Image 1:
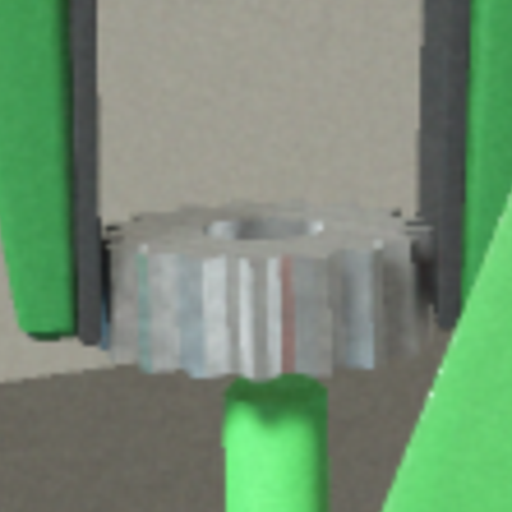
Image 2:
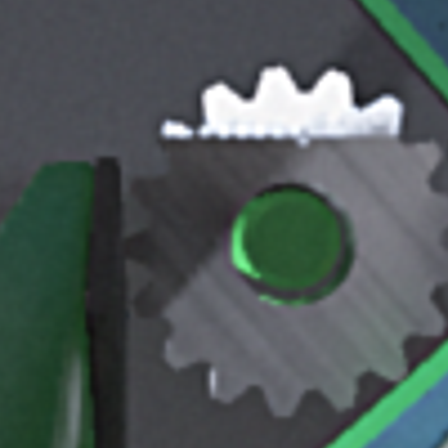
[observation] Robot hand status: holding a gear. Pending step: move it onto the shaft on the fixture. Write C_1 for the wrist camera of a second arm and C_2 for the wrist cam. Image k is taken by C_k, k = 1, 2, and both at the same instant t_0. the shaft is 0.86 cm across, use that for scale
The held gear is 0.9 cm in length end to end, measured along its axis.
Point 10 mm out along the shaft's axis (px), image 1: (272,261)
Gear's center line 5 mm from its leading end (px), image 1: (264,281)
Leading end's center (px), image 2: (287,241)
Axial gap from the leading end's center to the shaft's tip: 3.3 mm

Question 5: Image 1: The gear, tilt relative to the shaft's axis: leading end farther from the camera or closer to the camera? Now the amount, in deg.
0°

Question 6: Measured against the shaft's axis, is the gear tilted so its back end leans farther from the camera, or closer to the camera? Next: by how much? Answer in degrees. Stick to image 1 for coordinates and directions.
0°
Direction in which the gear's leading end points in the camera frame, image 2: [0.04, 0.04, 1.00]
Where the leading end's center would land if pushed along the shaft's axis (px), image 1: (267,381)
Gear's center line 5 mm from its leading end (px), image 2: (291,242)
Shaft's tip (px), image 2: (292,240)
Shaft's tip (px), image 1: (275,380)
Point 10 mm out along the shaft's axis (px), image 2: (300,241)
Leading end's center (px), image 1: (266,341)
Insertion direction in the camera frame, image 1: [0.02, 0.99, 0.14]
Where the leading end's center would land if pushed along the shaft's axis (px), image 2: (284,241)
